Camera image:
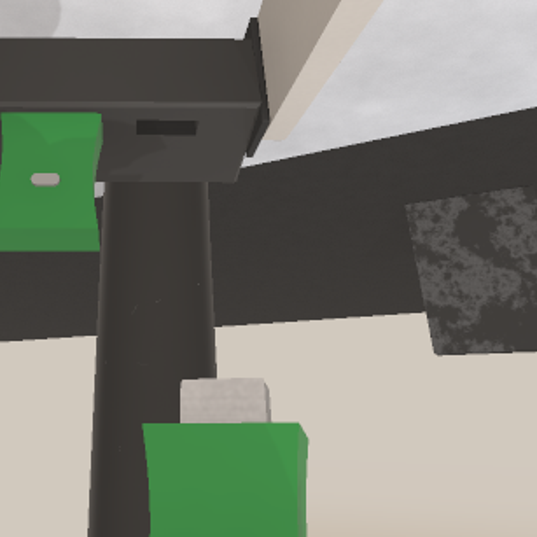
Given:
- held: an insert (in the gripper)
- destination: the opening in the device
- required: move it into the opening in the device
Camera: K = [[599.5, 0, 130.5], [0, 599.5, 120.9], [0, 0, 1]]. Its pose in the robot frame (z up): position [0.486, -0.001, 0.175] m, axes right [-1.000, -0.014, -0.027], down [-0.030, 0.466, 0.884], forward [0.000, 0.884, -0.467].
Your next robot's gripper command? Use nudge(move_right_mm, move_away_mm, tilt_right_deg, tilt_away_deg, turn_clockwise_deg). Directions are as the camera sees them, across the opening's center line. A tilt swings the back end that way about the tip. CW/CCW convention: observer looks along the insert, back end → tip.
nudge(-6.1, 11.8, 4, 3, 20)
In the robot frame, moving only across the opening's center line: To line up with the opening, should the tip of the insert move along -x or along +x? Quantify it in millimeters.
4.5 mm +x
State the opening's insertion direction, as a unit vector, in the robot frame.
[0.03, 0.13, -0.99]
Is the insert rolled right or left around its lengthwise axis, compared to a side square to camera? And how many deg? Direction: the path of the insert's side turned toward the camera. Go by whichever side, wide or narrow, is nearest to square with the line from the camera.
12 deg left
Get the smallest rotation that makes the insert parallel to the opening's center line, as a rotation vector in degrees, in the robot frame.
[-2, -4, -1]
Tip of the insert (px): (224, 382)
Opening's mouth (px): (167, 127)
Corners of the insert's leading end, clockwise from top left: (182, 379), (261, 377), (266, 385), (190, 387)
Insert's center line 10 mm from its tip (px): (227, 474)
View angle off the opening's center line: 56 deg
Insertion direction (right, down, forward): [-0.01, -0.82, 0.57]
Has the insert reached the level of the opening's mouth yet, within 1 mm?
No
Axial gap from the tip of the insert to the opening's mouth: 47.1 mm
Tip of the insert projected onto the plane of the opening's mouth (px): (198, 86)
